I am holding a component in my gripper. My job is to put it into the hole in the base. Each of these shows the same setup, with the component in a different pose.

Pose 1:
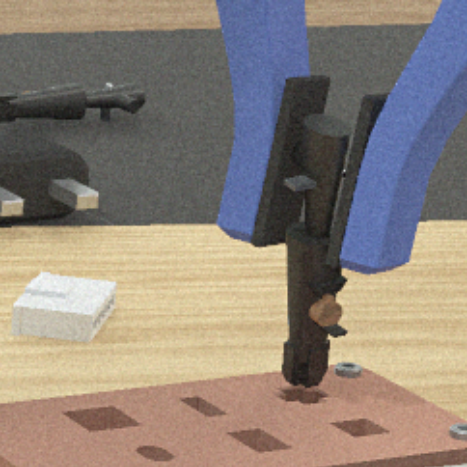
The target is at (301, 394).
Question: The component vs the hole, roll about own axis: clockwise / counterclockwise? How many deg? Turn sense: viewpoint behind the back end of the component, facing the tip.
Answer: Clockwise, 1 degree
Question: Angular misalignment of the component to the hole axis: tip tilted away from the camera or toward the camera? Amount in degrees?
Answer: Away, 9 degrees
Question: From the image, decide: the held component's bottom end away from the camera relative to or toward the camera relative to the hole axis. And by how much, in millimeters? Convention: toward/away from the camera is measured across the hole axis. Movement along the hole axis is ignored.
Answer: Away, 2.9 mm

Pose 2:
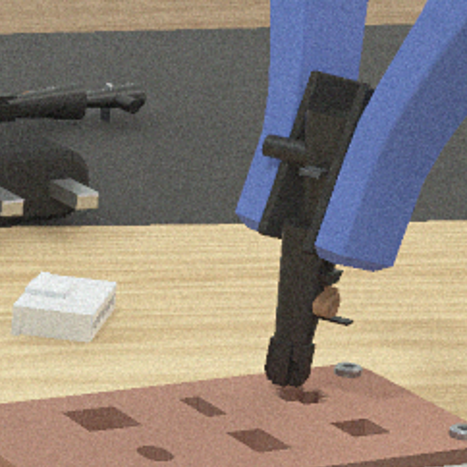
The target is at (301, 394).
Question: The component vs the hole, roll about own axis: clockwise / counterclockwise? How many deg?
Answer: Counterclockwise, 31 degrees
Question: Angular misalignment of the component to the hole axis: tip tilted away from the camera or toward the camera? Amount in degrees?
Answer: Toward, 3 degrees
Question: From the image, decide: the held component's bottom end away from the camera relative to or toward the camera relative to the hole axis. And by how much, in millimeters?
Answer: Away, 1.5 mm

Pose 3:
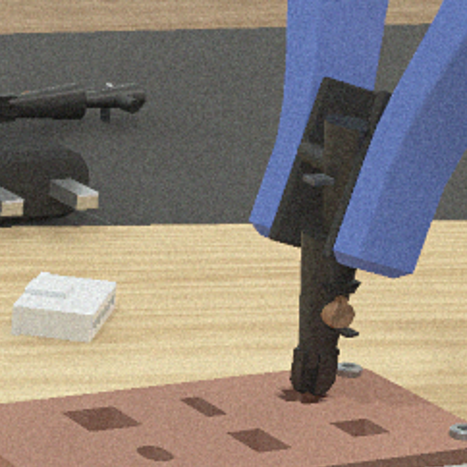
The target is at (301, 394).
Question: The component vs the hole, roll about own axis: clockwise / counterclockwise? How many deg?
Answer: Clockwise, 1 degree
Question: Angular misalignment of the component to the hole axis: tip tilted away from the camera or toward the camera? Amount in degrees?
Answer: 0 degrees
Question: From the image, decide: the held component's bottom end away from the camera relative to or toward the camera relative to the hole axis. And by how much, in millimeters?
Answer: Away, 1.2 mm

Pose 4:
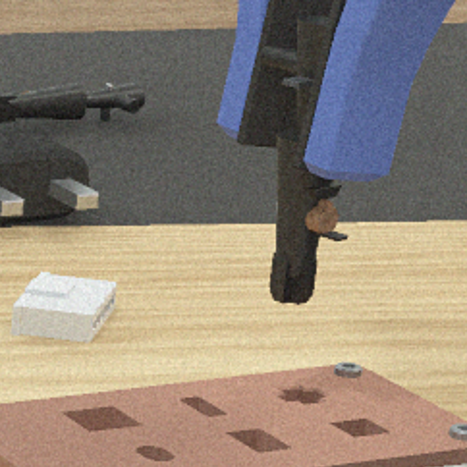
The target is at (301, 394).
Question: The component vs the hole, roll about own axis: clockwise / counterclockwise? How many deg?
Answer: Counterclockwise, 14 degrees
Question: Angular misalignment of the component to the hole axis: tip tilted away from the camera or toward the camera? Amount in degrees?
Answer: 0 degrees
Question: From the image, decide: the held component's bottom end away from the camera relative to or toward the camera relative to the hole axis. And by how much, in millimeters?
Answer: Toward, 3.4 mm

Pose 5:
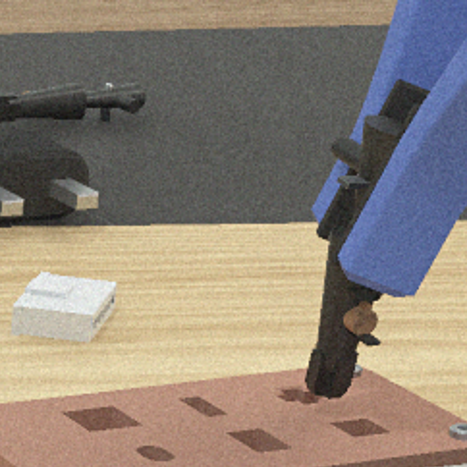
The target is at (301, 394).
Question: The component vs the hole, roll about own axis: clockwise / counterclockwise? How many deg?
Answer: Clockwise, 1 degree
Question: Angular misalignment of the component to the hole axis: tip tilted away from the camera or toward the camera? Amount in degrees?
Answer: Away, 4 degrees
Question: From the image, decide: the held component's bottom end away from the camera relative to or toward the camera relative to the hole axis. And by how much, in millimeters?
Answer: Toward, 9.9 mm

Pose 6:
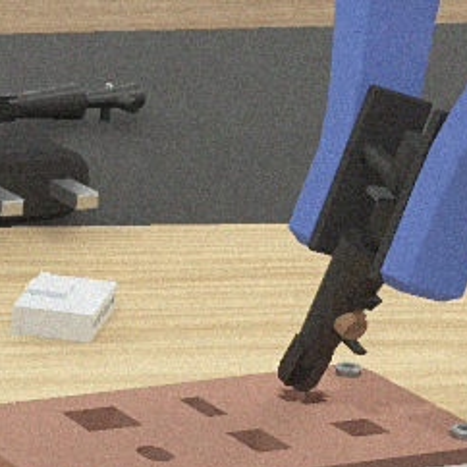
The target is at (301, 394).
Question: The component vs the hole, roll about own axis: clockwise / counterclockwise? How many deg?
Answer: Counterclockwise, 6 degrees
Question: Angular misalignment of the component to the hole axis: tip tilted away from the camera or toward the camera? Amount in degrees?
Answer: Away, 8 degrees
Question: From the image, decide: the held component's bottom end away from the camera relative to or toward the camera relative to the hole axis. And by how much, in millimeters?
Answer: Toward, 4.0 mm

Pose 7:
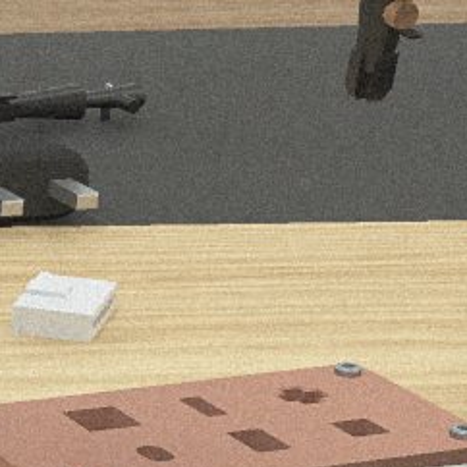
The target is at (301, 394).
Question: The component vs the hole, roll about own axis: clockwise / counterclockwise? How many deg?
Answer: 0 degrees
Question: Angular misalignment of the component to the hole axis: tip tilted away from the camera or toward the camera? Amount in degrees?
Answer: Away, 5 degrees
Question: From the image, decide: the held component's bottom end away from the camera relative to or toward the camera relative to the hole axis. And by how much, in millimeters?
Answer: Toward, 0.8 mm

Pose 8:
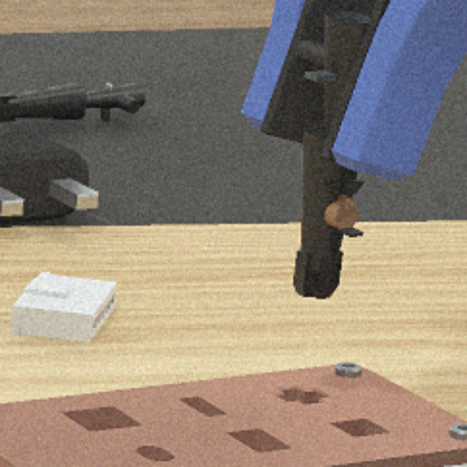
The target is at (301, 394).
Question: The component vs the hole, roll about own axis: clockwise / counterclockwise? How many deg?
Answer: 0 degrees
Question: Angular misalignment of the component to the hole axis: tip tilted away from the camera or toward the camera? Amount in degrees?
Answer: 0 degrees
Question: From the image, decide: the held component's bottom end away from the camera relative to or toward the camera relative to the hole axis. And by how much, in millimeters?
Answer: 0.0 mm
